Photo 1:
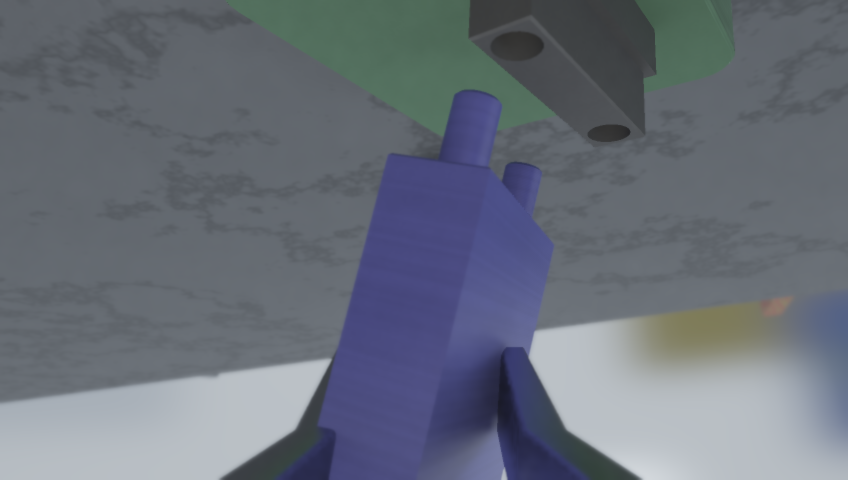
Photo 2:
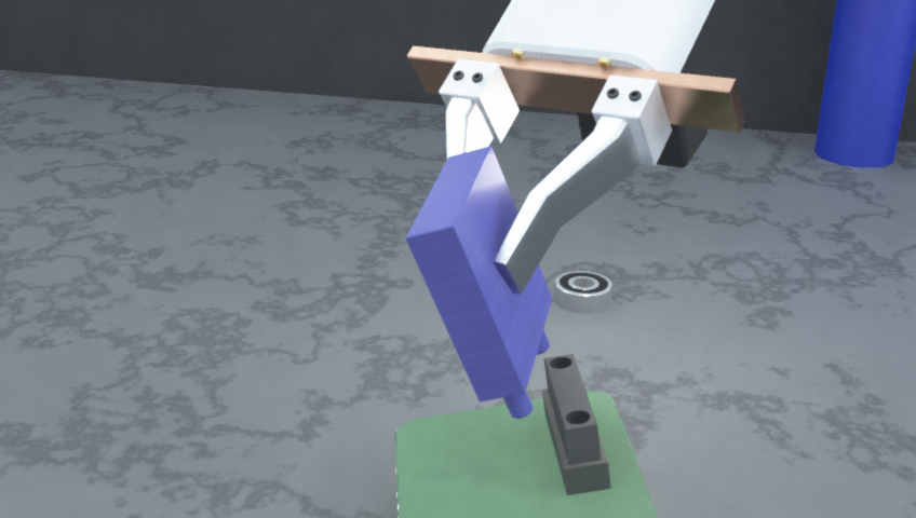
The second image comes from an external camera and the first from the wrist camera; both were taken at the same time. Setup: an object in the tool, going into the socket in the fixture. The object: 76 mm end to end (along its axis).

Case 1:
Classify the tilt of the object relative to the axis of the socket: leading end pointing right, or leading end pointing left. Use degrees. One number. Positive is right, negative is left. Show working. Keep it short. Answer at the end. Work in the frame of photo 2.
Leading end at (531, 379)
50 mm back along its center line: (479, 257)
If it were straight, that would be at (514, 248)
The difference has a component of 35.4 px left
At about 3.08 px/mm, that's 35.4 / 3.08 = 11.5 mm
Its rear end leans asin(11.5 / 50) = 13° that way, so its leading end points right
Final answer: +13

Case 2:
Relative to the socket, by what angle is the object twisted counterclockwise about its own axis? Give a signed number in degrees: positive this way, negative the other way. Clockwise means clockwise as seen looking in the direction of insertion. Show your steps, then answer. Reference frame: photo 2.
Across its leading end, its midline runs from (521, 381) to (541, 377)
Matched to the socket, that would run from (521, 383) to (542, 375)
So it's rolled about 18° clockwise
Final answer: -18

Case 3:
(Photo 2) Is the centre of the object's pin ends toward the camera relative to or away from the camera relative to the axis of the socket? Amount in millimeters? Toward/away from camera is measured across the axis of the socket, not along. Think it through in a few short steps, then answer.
Photo 2: leading end at (531, 379), socket at (569, 388)
Photo 1: leading end at (504, 137), socket at (568, 95)
Let g be the gap along the axis, d the offset away from photo 2's camera, and s the offset to the right in photo 2
s ≈ -12.4 mm
In photo 2 it looks 4.5 mm out along the axis: 0.85 g + 0.53 d + 0.01 s = 4.5
In photo 1 it looks 7.0 mm out along the axis: 0.88 g - 0.44 d - 0.17 s = 7.0
Solving: g = 5.5 mm, d = -0.1 mm
Final answer: toward, 0.1 mm

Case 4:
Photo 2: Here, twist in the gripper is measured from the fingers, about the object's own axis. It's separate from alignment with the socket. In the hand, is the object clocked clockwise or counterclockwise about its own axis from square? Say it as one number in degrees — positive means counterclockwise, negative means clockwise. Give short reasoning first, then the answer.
Across its leading end, its midline runs from (521, 381) to (541, 377)
Square in the fingers, that would run from (522, 379) to (540, 380)
So it's rolled about 20° counterclockwise
Final answer: +20

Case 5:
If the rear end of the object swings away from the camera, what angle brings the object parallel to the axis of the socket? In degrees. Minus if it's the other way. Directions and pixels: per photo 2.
+1

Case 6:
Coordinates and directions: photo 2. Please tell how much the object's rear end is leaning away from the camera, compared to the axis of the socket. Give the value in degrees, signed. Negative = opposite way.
-1

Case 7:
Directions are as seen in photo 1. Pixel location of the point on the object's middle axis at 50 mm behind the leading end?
(440, 405)

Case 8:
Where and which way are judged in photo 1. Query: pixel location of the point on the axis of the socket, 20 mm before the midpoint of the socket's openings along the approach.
(568, 202)

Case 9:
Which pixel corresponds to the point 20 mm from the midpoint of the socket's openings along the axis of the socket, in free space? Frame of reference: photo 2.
(563, 338)

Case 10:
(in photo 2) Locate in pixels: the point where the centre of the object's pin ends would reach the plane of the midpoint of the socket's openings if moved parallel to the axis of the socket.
(533, 393)

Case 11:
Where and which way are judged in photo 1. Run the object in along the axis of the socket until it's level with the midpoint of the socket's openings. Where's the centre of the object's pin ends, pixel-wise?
(505, 110)

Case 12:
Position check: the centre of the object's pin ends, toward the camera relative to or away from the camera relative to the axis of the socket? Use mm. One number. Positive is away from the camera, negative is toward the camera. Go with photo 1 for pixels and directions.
+5.1

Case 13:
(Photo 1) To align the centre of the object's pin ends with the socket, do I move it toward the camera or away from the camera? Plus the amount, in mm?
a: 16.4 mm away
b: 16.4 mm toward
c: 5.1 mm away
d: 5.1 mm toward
d

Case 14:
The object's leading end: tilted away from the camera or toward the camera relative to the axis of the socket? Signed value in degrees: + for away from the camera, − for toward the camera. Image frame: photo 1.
-6

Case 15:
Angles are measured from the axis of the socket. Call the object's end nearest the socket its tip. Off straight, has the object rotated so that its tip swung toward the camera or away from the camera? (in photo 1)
Toward the camera
